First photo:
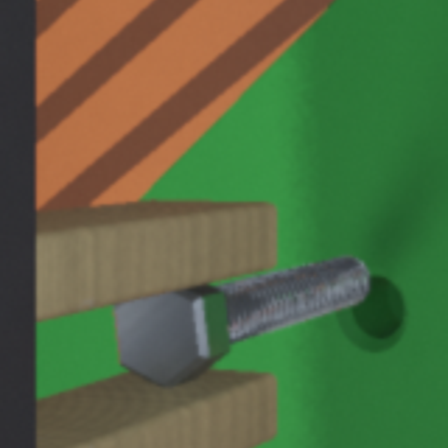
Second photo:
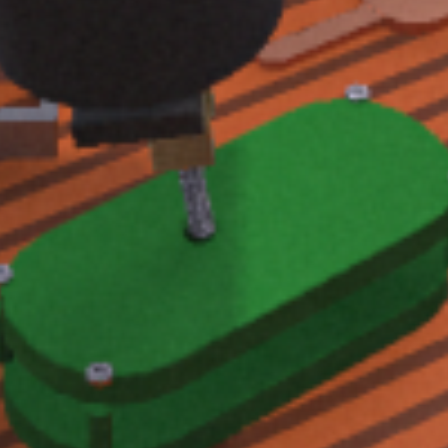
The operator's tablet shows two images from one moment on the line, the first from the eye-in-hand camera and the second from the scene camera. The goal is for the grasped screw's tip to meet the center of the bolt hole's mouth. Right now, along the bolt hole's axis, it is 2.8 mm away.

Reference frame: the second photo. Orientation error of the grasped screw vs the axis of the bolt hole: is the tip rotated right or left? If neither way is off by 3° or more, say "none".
right

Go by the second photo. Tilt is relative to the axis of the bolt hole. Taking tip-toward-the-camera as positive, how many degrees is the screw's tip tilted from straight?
-3 degrees

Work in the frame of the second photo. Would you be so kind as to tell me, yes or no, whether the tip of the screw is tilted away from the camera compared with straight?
Yes

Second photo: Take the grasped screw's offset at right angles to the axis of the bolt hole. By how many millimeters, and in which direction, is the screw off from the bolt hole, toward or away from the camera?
3.3 mm toward the camera

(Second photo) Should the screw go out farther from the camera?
Yes
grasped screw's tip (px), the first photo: (349, 280)
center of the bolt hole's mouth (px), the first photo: (371, 308)
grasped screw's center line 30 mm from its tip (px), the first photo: (184, 325)
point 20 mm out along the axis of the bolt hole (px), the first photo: (243, 348)
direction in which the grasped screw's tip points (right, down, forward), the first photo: [0.34, 0.00, 0.94]
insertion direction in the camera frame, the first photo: [0.49, -0.05, 0.87]
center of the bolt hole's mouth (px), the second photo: (199, 228)
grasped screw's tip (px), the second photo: (202, 229)
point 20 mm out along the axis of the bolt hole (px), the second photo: (201, 152)
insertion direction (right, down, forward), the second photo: [-0.03, 0.85, 0.52]
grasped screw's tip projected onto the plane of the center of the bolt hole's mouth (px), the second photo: (202, 240)
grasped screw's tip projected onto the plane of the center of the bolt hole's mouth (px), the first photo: (365, 275)
